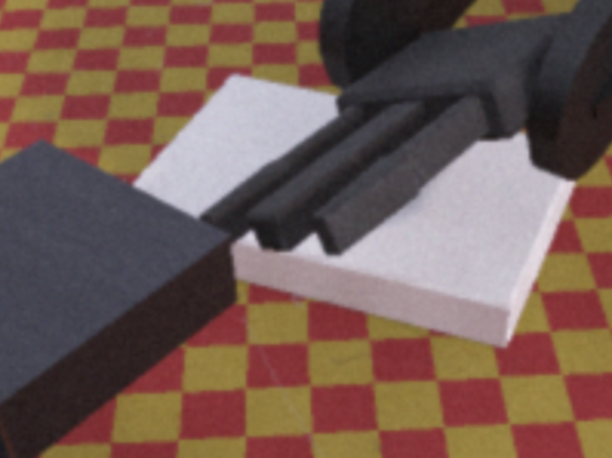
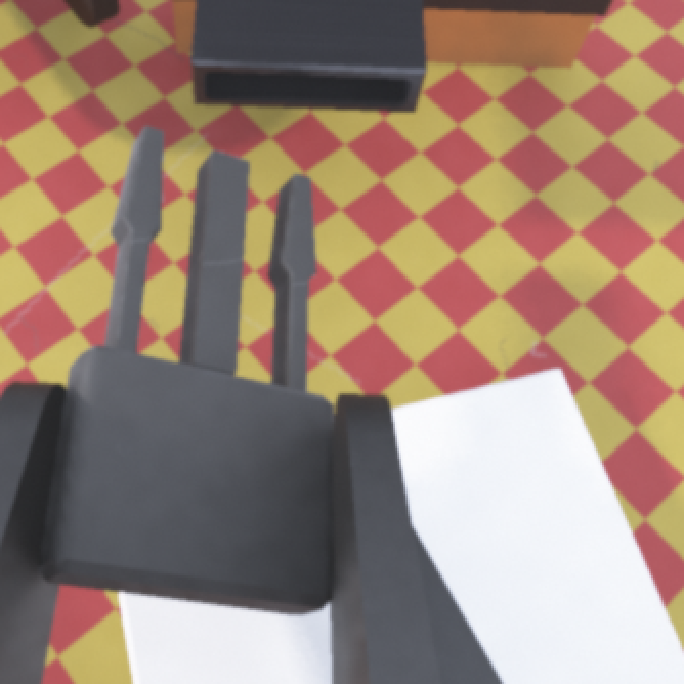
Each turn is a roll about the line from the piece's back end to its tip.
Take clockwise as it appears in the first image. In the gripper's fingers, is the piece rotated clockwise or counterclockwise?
counterclockwise
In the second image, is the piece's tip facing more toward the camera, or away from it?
away
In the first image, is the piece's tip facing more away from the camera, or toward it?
toward
